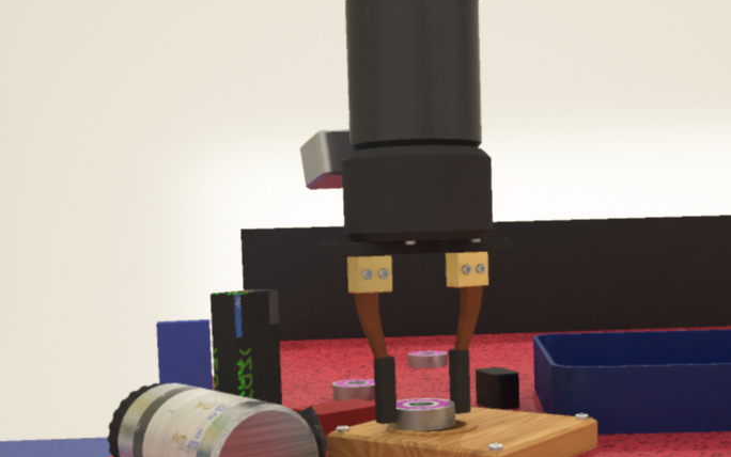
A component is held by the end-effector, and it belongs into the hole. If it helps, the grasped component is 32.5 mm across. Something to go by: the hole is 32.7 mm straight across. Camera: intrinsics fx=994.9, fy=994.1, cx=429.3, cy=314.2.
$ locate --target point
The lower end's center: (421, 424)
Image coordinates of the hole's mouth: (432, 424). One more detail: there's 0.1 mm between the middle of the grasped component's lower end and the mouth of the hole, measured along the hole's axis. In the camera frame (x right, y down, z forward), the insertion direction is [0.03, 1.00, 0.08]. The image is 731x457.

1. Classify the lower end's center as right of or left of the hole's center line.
left
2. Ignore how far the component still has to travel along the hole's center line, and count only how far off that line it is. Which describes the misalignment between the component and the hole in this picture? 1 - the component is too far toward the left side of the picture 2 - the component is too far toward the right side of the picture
1
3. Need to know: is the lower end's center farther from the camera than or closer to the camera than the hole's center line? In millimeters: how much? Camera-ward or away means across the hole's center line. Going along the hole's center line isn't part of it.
Unclear from this view: somewhere between 5.0 mm closer and 7.0 mm farther. I'd look again from closer, or from another side.
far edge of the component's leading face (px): (421, 418)
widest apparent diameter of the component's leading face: 68 px
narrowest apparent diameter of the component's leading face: 13 px
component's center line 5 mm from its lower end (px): (421, 413)
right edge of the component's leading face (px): (455, 423)
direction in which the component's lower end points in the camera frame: [0.03, 1.00, 0.08]
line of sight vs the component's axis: 79 degrees
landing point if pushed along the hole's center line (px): (421, 424)
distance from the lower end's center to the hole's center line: 5.2 mm
